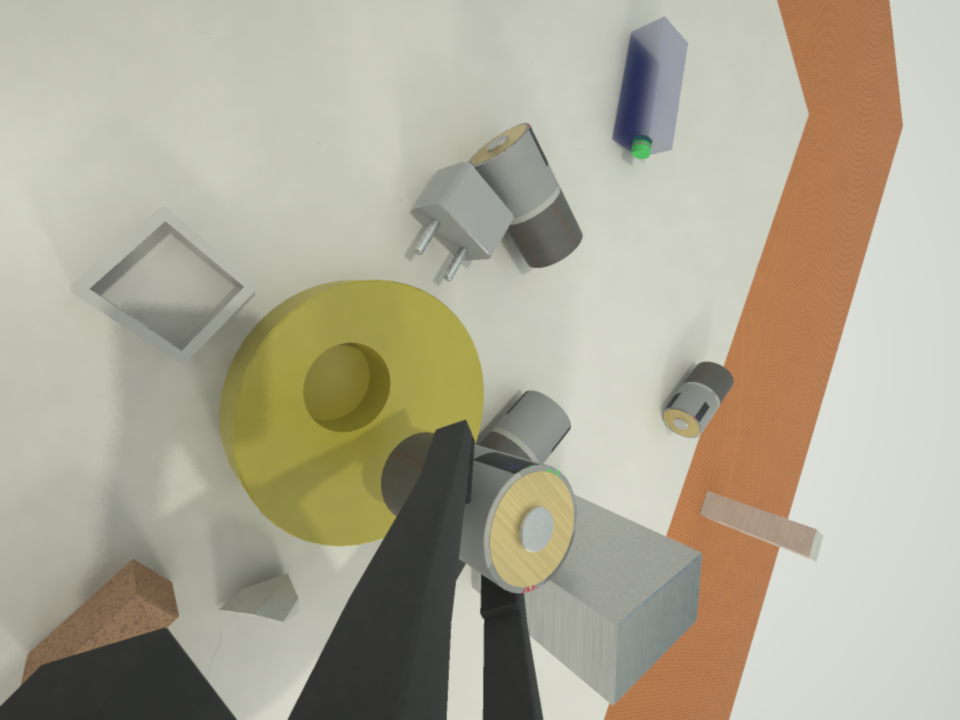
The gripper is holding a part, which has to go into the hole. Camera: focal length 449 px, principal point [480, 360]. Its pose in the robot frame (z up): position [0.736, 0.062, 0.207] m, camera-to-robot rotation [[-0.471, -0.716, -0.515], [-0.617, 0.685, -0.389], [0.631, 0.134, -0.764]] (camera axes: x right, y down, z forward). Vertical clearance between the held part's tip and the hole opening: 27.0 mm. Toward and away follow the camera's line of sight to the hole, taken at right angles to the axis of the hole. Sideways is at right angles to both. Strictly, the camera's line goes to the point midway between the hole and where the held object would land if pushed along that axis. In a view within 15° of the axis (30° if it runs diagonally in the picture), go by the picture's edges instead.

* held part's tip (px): [422, 476]
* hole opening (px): [349, 387]
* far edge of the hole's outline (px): [383, 407]
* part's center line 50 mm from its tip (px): [508, 516]
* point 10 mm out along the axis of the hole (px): [360, 392]
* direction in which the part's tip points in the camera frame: [-0.59, -0.01, 0.81]
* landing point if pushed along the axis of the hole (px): [387, 454]
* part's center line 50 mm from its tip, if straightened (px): [515, 534]
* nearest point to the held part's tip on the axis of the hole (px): [382, 402]
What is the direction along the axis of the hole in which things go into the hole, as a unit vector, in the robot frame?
[0.00, 0.00, -1.00]
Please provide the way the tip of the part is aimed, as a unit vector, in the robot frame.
[-0.13, 0.04, -0.99]
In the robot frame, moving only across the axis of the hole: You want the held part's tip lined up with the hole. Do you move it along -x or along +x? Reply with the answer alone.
+x
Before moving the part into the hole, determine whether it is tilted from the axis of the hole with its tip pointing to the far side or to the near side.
far side
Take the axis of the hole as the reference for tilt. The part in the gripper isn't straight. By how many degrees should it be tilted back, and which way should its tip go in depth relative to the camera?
7°, tip toward the camera
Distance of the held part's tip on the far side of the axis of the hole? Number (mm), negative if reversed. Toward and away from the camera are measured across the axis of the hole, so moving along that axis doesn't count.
+31
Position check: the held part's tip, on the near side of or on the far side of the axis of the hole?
far side
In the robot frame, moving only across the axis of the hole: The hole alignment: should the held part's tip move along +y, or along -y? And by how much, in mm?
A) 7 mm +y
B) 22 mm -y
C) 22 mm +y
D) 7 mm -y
D
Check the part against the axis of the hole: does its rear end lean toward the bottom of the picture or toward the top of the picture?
up
